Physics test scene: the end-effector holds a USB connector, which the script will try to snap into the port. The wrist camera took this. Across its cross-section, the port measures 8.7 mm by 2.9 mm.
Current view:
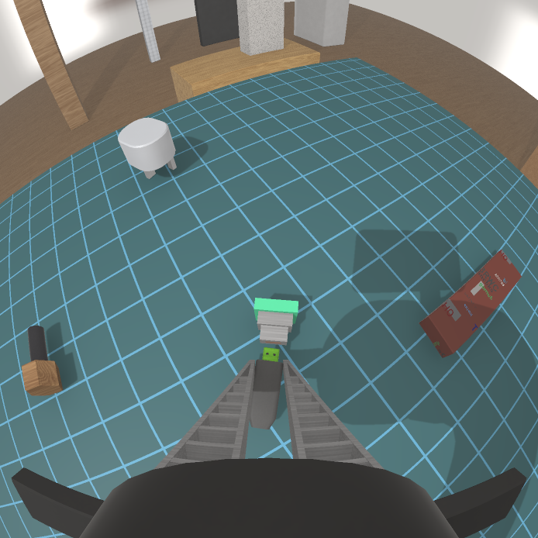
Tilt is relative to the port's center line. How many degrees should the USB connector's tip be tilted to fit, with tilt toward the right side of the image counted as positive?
-3°
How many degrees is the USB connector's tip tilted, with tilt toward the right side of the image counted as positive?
3°
